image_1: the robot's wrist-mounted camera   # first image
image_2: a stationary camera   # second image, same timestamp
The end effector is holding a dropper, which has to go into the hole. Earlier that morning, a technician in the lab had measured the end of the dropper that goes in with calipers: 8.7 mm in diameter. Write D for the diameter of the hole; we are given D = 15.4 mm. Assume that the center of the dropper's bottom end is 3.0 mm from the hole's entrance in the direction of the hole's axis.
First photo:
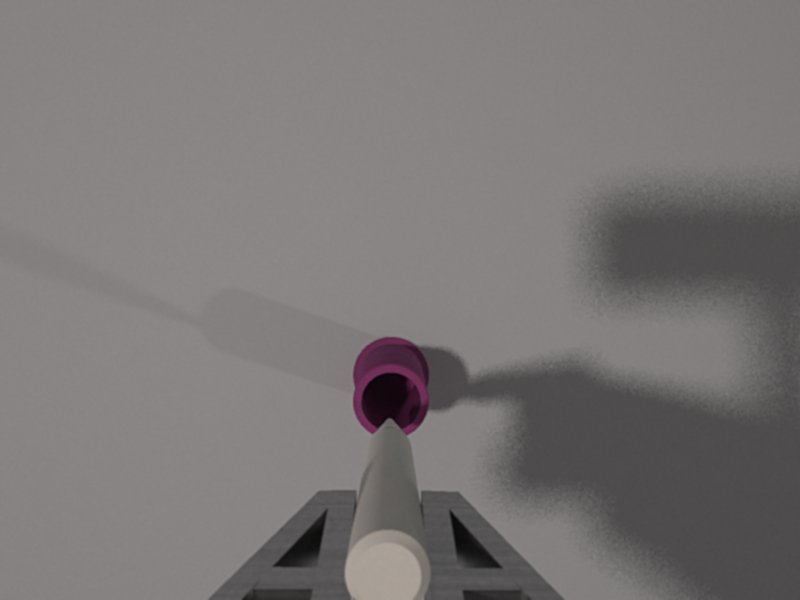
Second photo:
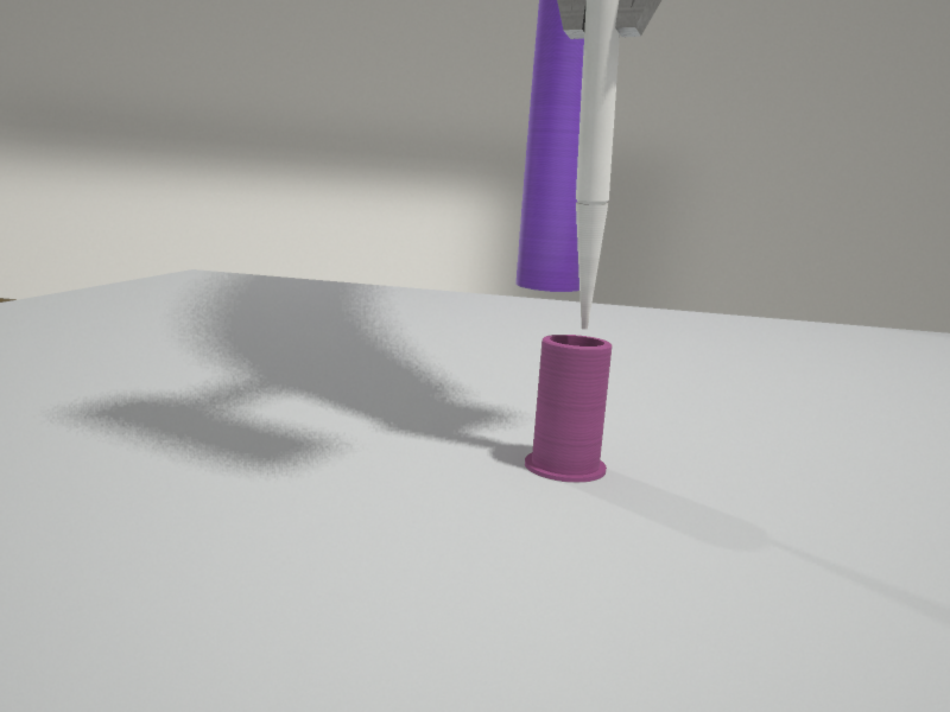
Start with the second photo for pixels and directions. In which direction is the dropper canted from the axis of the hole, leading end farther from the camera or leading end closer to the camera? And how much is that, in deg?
farther, 6°
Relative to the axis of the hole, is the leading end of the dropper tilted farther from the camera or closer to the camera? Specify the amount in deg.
farther, 6°
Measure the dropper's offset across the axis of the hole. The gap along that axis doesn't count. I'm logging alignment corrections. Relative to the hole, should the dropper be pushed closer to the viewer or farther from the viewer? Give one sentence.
It should be pushed closer to the viewer.
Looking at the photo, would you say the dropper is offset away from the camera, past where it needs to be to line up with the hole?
Yes
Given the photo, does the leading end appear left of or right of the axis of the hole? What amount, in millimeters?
right, 1.8 mm
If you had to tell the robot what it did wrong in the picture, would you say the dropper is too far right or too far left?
I'd say it's too far right.
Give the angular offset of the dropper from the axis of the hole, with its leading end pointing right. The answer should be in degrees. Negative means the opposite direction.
2
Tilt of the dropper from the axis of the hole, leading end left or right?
right
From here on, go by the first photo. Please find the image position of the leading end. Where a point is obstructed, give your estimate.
(389, 421)
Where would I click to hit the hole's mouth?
(391, 401)
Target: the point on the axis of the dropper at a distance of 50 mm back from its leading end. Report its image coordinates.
(389, 465)
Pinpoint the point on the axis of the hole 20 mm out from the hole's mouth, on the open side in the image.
(390, 422)
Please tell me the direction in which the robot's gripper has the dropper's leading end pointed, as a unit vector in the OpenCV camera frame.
[-0.01, 0.03, 1.00]
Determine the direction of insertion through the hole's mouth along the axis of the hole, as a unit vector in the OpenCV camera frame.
[-0.01, -0.08, 1.00]
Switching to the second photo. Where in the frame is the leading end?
(584, 328)
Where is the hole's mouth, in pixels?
(577, 340)
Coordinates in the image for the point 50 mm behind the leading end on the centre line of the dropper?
(595, 146)
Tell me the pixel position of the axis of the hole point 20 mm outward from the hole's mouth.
(583, 269)
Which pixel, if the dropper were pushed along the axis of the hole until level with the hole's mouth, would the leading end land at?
(583, 338)
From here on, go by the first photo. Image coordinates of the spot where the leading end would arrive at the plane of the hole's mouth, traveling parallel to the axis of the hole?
(389, 418)
